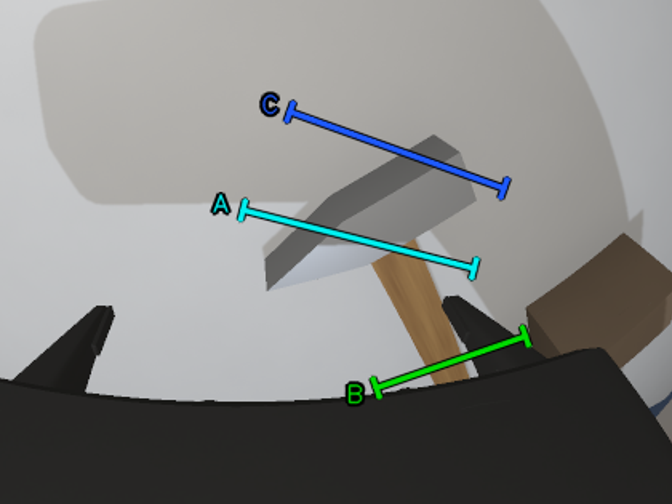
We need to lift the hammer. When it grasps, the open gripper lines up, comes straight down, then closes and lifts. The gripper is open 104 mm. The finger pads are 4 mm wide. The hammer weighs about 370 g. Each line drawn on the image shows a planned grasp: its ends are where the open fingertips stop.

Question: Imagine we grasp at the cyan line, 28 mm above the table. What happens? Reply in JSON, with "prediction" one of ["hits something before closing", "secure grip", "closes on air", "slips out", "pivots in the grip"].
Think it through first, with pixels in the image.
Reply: Open fingertips: (243, 210) and (474, 268)
Way in: clear.
Between the pads: nothing. They close 4 mm short of it.
Answer: {"prediction": "closes on air"}
